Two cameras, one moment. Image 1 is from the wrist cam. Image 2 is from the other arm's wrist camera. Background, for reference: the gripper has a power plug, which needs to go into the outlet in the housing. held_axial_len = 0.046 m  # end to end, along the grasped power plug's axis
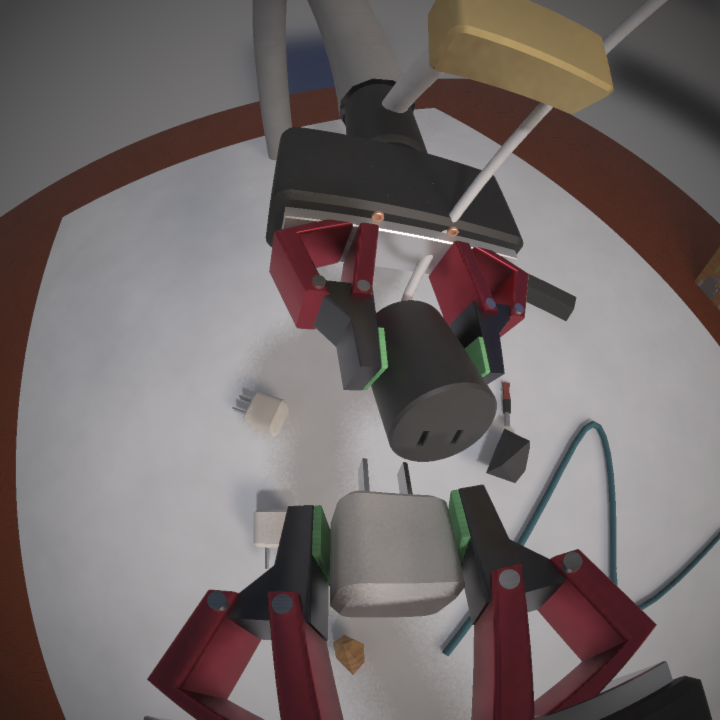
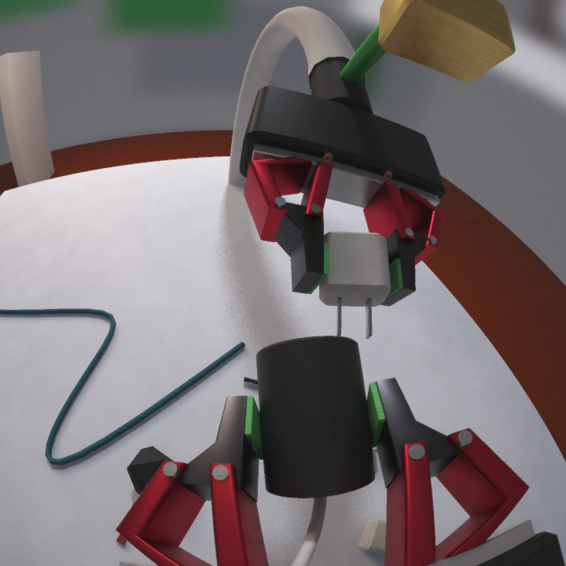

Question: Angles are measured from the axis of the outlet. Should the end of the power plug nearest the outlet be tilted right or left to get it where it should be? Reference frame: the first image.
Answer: left
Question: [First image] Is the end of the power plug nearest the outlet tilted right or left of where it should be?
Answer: right
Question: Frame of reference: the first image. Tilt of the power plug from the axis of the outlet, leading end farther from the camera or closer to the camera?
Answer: farther
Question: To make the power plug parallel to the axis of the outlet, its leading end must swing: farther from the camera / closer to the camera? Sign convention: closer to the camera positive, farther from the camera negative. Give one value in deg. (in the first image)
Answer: +7
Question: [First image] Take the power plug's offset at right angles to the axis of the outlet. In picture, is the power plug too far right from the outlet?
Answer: No
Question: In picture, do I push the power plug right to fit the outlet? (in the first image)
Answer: Yes
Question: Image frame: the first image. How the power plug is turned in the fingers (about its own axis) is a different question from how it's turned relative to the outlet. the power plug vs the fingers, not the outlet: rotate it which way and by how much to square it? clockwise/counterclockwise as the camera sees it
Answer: counterclockwise, 19°
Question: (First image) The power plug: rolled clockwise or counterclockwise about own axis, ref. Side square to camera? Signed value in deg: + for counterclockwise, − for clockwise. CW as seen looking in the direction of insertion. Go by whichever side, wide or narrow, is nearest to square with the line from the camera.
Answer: -19
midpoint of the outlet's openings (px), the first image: x=440, y=438
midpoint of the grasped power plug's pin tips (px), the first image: x=382, y=465
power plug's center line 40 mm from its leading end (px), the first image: x=395, y=587
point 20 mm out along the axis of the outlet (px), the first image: x=462, y=488
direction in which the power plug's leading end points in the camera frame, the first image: [-0.04, -0.56, 0.83]
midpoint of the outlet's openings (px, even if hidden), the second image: x=307, y=352
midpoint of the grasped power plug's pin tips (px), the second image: x=354, y=337
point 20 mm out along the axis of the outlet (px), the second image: x=302, y=304
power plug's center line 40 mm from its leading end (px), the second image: x=352, y=252
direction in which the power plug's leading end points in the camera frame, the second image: [-0.08, 0.92, -0.39]
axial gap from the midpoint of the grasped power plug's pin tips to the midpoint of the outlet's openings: 5.3 mm
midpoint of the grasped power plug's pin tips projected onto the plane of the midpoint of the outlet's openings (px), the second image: x=356, y=349
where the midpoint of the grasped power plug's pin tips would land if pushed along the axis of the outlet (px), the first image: x=378, y=452
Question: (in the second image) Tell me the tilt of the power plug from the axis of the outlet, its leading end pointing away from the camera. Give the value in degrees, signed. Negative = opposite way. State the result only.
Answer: +2
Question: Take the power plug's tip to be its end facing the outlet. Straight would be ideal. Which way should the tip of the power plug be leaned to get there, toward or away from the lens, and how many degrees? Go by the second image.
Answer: Toward the lens, 2°
